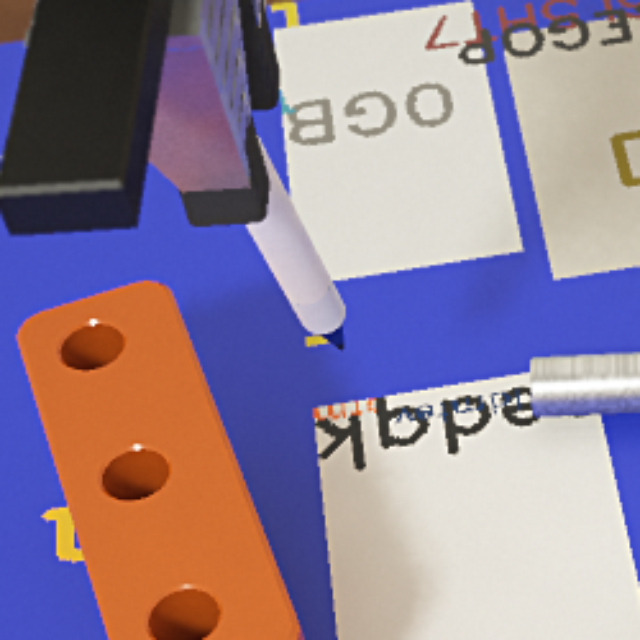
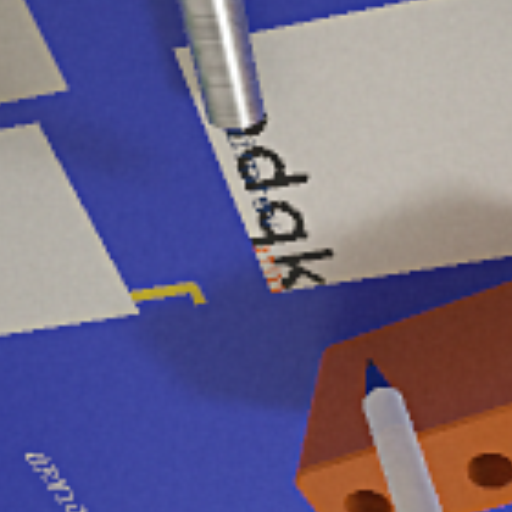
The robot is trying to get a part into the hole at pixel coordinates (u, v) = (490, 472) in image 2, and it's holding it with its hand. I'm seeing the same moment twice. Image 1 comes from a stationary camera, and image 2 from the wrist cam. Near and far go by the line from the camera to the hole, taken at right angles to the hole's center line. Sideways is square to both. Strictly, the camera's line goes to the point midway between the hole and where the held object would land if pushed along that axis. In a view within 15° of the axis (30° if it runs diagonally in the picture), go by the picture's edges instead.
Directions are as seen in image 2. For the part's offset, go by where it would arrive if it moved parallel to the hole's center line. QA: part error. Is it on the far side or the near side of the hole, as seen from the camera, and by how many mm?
Near side, 28.8 mm

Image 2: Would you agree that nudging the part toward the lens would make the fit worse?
Yes

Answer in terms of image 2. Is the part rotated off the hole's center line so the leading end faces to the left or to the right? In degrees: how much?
18 deg left
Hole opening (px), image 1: (134, 472)
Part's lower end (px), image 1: (341, 348)
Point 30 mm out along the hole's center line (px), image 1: (82, 344)
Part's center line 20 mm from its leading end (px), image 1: (312, 293)
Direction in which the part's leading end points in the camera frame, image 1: [0.07, 0.32, 0.94]
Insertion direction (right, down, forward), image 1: [0.04, 0.59, 0.80]
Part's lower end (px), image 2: (368, 359)
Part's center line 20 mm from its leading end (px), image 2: (391, 427)
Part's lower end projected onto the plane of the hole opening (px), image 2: (369, 352)
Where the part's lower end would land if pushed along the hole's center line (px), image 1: (344, 357)

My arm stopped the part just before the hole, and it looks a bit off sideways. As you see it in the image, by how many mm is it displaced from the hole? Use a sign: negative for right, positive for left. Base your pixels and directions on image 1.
-38.0 mm

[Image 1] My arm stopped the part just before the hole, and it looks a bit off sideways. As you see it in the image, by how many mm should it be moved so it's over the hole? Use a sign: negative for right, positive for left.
+38.0 mm

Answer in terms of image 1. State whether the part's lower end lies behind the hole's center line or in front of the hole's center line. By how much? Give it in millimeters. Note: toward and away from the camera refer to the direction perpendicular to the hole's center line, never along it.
11.6 mm behind

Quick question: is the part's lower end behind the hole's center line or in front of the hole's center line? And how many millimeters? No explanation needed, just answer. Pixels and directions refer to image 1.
11.6 mm behind
